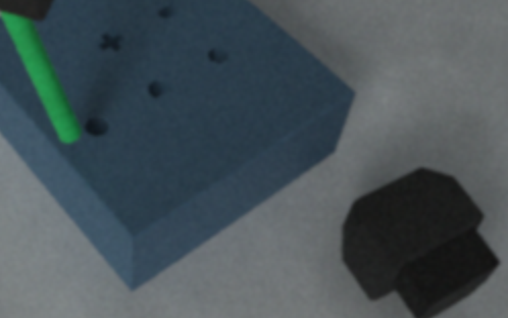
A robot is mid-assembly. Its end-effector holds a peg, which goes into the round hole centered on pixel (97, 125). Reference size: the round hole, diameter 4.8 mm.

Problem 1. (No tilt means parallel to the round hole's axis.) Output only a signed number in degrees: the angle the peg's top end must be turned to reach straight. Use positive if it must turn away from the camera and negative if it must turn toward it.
-8
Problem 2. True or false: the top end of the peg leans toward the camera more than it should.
False
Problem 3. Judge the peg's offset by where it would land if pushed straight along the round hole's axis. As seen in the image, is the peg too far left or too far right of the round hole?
Too far left
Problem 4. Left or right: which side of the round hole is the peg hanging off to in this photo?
left
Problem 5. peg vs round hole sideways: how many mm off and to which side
5 mm, left
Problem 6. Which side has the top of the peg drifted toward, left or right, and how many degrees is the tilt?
Left, 14°
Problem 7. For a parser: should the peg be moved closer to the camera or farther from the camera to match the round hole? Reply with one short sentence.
It should be moved farther from the camera.
